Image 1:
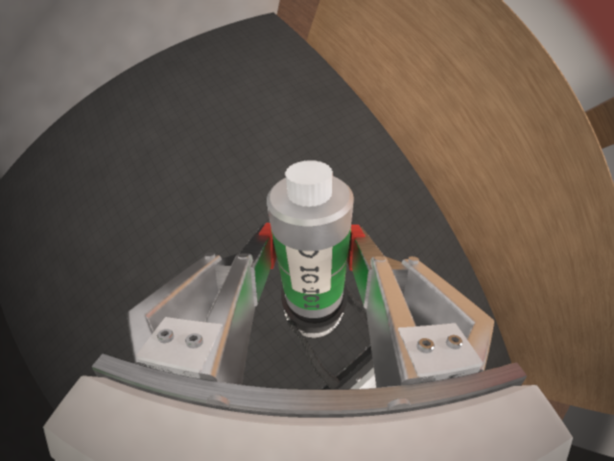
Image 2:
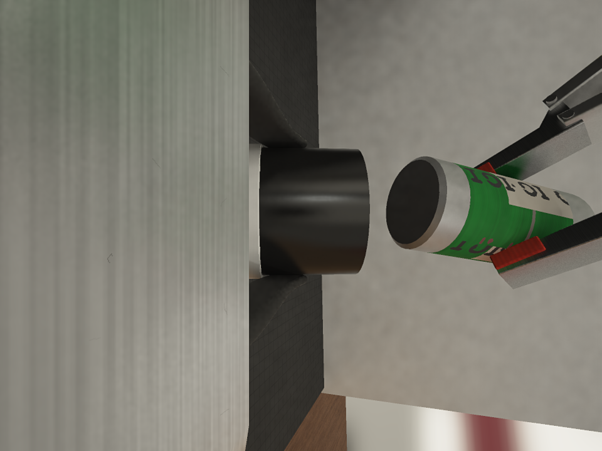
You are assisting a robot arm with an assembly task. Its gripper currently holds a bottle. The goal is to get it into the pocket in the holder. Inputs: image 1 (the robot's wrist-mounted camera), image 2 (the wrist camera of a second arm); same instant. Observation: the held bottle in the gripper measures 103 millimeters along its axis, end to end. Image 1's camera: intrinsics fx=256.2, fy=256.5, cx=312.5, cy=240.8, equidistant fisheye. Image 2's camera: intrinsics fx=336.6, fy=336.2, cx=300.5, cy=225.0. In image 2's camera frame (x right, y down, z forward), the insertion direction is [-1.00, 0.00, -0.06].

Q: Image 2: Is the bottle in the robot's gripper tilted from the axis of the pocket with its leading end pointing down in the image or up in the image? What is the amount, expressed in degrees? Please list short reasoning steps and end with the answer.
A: Leading end at (409, 202)
50 mm back along its center line: (494, 219)
If it were straight, that would be at (514, 202)
The difference has a component of 17.7 px down in the image
At about 2.08 px/mm, that's 17.7 / 2.08 = 8.5 mm
Its rear end leans asin(8.5 / 50) = 10° that way, so its leading end points up in the image
Final answer: 10° up

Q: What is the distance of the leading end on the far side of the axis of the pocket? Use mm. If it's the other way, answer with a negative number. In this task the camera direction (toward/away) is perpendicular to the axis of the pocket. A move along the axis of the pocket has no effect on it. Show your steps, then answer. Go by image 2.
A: Image 2: leading end at (409, 202), pocket at (353, 211)
Image 1: leading end at (314, 293), pocket at (314, 294)
Let g be the gap along the axis, d the offset away from image 2's camera, and s the offset downward in image 2
s ≈ -4.6 mm
In image 2 it looks 25.2 mm out along the axis: 0.98 g - 0.22 d = 25.2
In image 1 it looks 0.7 mm out along the axis: 0.26 g + 0.67 d + 0.7 s = 0.7
Solving: g = 24.9 mm, d = -3.8 mm
Final answer: -3.8

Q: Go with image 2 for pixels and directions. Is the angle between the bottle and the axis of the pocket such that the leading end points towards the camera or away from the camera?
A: towards
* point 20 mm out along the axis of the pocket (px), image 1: (314, 287)
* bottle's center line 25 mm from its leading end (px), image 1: (313, 274)
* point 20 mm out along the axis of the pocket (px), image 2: (395, 212)
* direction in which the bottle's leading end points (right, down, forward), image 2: [-0.94, -0.16, -0.29]
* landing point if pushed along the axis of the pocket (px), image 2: (355, 201)
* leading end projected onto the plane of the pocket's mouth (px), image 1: (313, 301)

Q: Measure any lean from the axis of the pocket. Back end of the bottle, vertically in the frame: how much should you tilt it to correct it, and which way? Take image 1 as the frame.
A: 16°, down

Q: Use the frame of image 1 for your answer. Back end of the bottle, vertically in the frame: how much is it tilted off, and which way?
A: 16°, up
